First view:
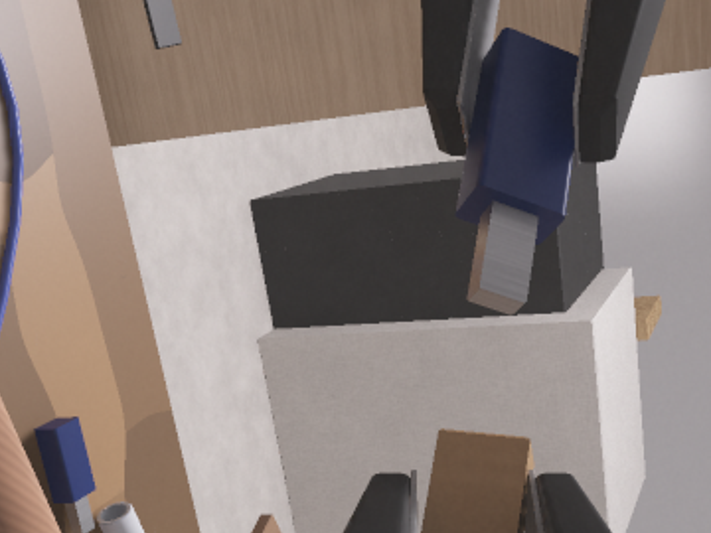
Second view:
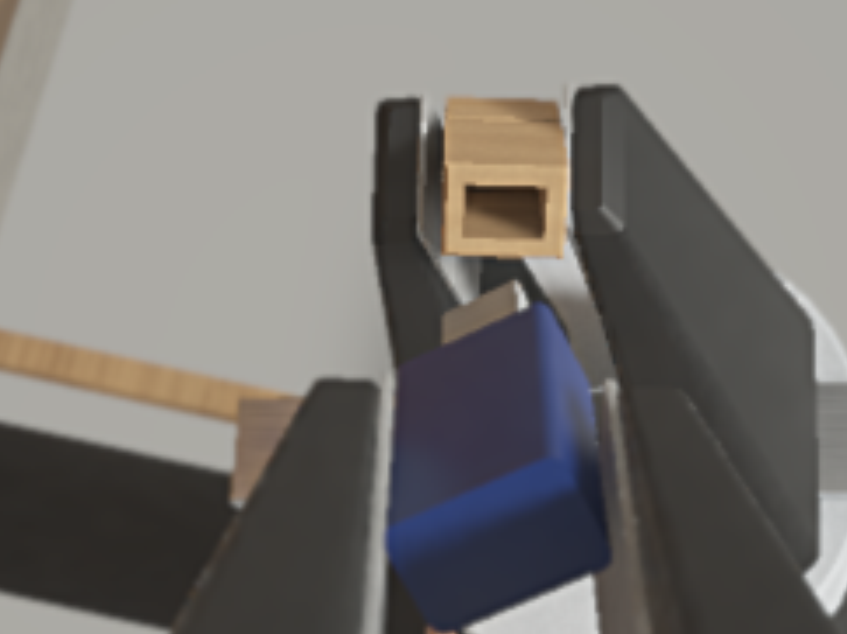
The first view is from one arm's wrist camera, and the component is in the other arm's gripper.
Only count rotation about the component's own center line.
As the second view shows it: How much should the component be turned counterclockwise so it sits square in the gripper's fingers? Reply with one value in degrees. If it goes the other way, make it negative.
-29
